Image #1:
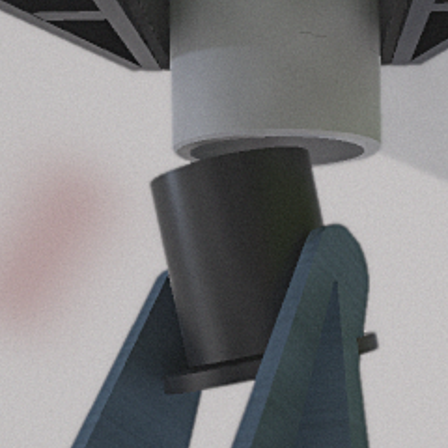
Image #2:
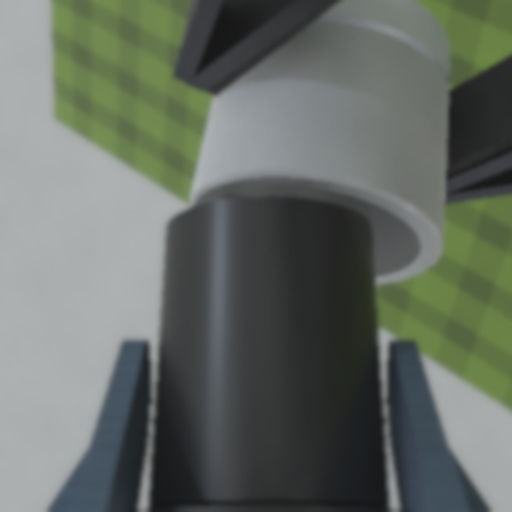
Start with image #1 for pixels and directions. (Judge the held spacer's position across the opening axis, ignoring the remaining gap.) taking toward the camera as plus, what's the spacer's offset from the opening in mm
+1.0 mm

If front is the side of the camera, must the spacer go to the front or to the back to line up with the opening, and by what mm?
To the back, 1.0 mm.

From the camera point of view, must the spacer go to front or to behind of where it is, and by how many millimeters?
To behind, 1.0 mm

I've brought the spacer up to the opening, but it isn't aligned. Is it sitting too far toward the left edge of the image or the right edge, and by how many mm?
The left edge, 5.8 mm

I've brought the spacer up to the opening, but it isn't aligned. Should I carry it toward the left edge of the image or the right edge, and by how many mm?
The right edge, 5.8 mm

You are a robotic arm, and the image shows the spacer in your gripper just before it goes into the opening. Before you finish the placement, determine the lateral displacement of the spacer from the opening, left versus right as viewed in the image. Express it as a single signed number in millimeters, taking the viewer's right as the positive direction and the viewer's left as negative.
-5.8 mm

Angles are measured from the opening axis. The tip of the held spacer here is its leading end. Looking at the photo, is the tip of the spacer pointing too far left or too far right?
It's pointing too far left.

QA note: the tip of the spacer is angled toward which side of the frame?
Left

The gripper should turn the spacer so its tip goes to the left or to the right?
So the tip goes to the right.
